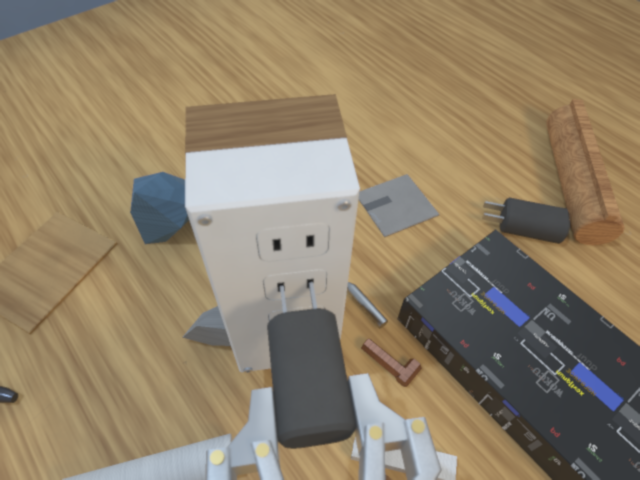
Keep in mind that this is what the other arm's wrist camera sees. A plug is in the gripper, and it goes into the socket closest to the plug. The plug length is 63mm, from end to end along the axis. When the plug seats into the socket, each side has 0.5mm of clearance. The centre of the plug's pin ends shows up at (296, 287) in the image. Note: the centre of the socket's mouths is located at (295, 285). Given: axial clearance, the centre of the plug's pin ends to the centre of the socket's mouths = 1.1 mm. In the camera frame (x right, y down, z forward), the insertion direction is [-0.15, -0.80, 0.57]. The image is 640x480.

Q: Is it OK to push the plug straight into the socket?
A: Yes. It's lined up and straight, so push it straight in.
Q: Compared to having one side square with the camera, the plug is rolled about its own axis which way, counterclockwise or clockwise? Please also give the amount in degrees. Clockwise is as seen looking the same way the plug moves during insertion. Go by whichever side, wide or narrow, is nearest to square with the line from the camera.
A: 2.7 degrees clockwise
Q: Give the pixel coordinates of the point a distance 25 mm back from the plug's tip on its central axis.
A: (304, 340)
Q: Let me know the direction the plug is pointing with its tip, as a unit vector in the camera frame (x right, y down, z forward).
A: [-0.15, -0.80, 0.58]
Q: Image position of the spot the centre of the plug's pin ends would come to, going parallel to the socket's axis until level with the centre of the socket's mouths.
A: (296, 285)
